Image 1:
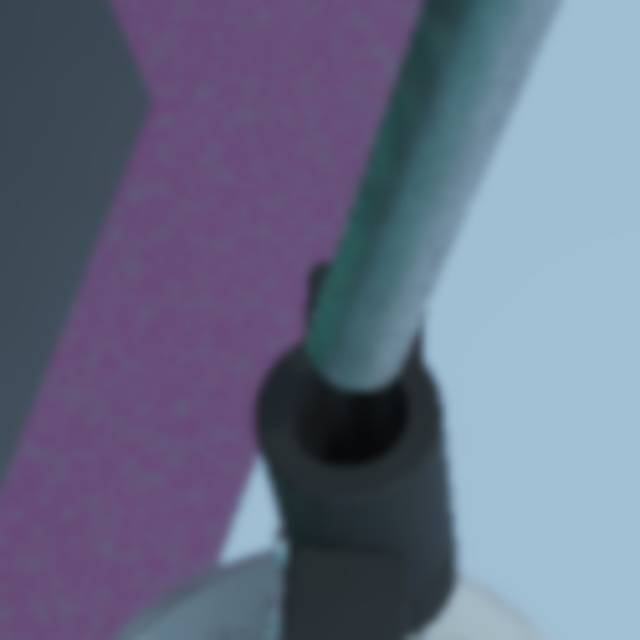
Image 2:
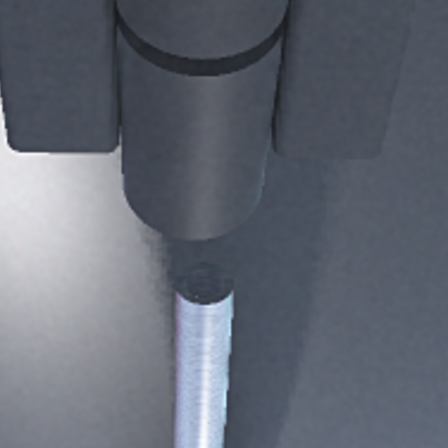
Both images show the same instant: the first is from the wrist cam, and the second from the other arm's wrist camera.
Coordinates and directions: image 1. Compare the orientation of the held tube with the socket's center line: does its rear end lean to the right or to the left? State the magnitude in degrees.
13° right
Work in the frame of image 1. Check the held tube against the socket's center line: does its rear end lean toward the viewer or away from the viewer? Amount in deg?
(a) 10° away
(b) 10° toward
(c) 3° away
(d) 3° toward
d
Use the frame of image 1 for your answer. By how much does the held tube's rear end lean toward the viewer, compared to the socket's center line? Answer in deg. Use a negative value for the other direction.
3
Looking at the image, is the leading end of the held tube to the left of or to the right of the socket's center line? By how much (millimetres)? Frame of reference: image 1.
1.4 mm right
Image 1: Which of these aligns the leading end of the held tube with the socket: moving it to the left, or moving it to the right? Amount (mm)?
1.4 mm left
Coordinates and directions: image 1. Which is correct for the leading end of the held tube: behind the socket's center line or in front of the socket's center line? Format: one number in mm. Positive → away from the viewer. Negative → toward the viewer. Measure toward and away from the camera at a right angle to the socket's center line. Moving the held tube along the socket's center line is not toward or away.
-2.1
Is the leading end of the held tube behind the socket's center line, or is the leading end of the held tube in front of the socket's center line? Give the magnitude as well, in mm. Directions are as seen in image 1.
2.1 mm in front
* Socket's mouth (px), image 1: (348,411)
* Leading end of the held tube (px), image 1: (356,343)
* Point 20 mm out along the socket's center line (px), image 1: (325,289)
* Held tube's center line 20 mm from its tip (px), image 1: (409,210)
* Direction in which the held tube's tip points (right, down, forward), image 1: [-0.28, 0.35, 0.90]
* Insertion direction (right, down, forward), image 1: [-0.05, 0.37, 0.93]
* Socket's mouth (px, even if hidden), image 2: (192,183)
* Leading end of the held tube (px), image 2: (204,283)
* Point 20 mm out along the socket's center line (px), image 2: (187,290)
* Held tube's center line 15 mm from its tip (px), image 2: (200,371)
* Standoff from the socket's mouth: 15.6 mm
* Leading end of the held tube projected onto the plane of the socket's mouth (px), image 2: (210,198)
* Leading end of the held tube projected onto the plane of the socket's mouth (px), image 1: (371,435)
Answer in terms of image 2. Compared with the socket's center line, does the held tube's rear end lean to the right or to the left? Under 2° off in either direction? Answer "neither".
neither
